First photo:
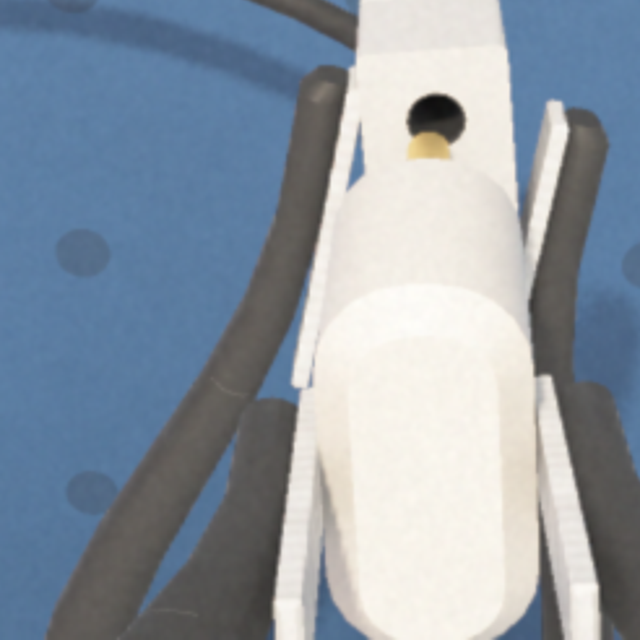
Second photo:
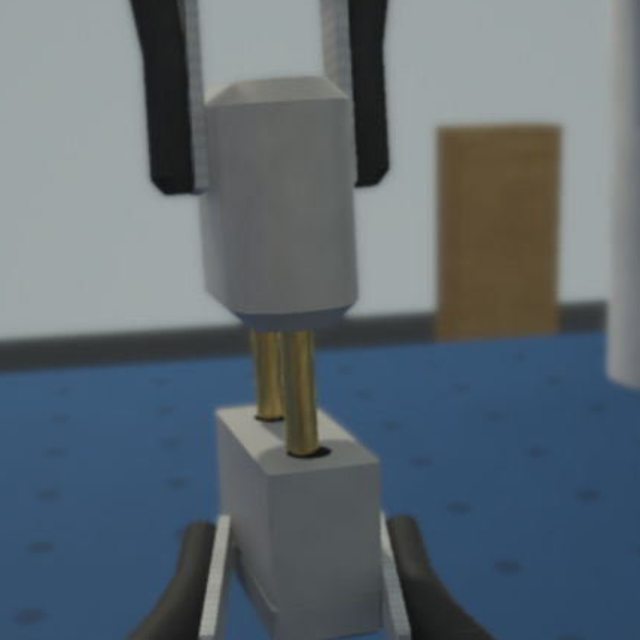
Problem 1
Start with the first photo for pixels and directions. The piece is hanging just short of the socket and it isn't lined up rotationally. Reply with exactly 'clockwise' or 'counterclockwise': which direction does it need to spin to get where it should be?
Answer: counterclockwise
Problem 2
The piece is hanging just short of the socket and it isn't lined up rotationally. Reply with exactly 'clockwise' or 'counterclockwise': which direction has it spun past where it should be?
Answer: clockwise
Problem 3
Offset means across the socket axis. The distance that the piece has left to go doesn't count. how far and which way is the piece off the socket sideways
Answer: 1.2 mm left
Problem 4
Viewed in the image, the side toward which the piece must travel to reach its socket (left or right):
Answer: Right
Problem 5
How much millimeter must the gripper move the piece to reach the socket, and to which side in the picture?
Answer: 1.2 mm to the right
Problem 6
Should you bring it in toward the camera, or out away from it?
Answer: In toward the camera
